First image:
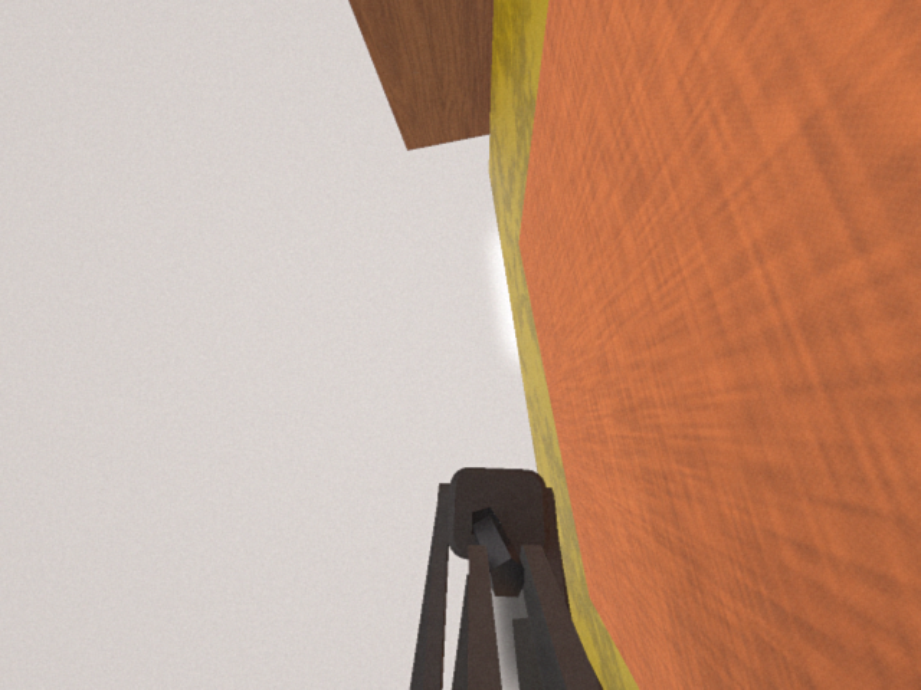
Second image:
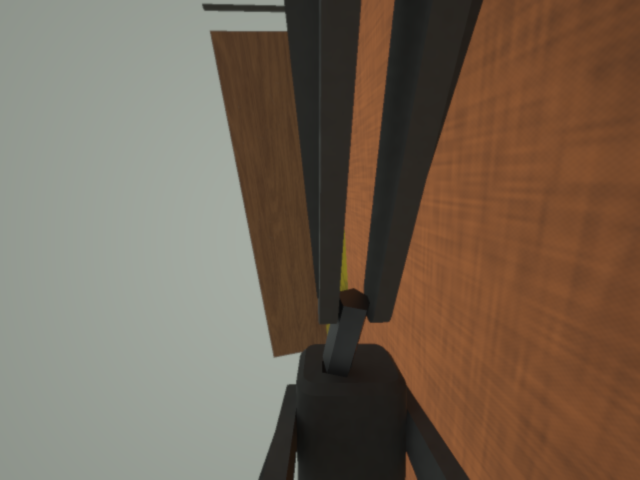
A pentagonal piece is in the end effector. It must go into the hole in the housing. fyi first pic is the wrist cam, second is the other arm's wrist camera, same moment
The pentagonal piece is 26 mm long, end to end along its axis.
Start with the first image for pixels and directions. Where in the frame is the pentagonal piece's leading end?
[487, 531]

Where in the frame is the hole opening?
[485, 523]

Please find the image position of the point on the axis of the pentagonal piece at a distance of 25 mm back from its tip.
[508, 577]

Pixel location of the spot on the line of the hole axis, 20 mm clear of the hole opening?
[488, 527]

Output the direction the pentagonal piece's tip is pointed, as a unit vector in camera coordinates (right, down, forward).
[-0.13, 0.06, 0.99]

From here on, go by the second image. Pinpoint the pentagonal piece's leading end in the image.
[337, 363]

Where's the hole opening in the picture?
[335, 366]

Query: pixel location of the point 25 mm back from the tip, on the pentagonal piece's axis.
[354, 300]

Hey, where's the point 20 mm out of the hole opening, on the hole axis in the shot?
[335, 306]

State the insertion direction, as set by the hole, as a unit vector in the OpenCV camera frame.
[0.01, 1.00, 0.05]

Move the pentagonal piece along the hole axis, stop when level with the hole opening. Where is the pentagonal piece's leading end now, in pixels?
[337, 370]

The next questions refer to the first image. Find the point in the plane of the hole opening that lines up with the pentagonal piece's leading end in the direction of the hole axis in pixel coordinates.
[486, 531]

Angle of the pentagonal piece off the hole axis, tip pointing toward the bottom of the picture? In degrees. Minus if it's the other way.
-21

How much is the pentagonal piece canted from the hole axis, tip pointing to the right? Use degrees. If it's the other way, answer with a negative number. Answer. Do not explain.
-9

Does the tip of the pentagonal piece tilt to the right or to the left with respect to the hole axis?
Left

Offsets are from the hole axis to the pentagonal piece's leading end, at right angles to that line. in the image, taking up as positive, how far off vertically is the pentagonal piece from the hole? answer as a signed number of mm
-2.1 mm

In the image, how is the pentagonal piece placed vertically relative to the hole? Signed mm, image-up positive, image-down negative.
-2.1 mm

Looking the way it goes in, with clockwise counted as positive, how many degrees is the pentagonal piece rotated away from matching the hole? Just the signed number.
-13

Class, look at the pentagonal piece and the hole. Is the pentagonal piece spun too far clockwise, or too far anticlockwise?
anticlockwise

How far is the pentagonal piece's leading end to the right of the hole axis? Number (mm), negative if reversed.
0.4
